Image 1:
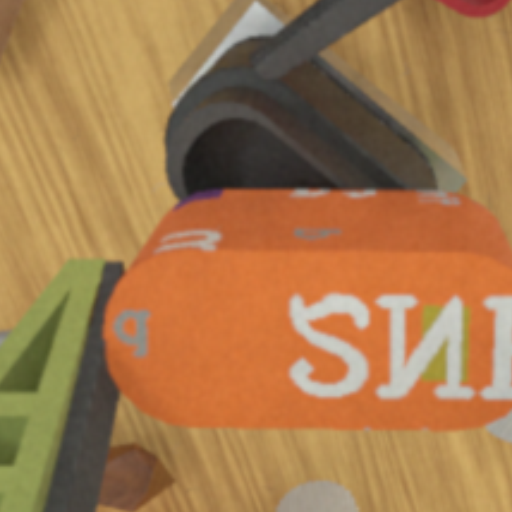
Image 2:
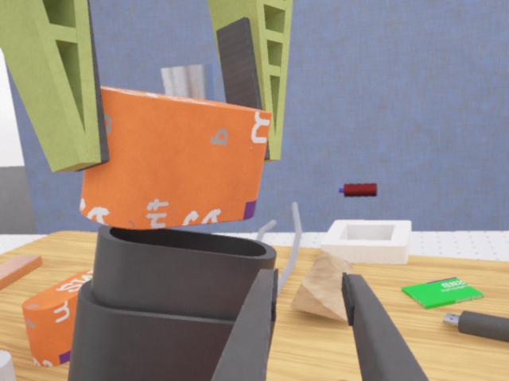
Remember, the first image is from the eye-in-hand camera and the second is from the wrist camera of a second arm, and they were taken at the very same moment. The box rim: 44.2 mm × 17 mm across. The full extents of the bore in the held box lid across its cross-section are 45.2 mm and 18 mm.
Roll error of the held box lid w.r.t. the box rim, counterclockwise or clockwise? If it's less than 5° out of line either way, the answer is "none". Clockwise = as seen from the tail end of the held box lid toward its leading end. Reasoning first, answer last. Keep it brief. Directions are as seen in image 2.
Across its leading end, its midline runs from (88, 219) to (240, 207)
Matched to the box rim, that would run from (74, 199) to (268, 225)
So it's rolled about 40° counterclockwise
=> counterclockwise
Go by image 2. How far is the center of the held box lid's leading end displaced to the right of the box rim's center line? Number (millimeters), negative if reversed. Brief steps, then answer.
Leading end at (174, 212), box rim at (189, 240)
Gap along the axis ≈ 6.4 mm
Pushed straight on, it lands at (170, 237)
Its miss has a component of 19.0 px left
Scale that way ≈ 4.07 px/mm
Offset = 19.0 / 4.07 = 4.7 mm
=> -4.7
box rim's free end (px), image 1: (305, 228)
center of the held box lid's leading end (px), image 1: (329, 265)
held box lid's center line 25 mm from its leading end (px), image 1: (323, 333)
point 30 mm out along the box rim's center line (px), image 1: (293, 301)
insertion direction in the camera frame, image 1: [0.03, -0.24, 0.97]
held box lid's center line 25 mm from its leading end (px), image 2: (190, 111)
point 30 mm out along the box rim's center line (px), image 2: (208, 120)
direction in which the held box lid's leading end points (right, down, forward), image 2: [-0.17, 0.97, 0.18]
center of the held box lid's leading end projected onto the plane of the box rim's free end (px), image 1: (330, 251)
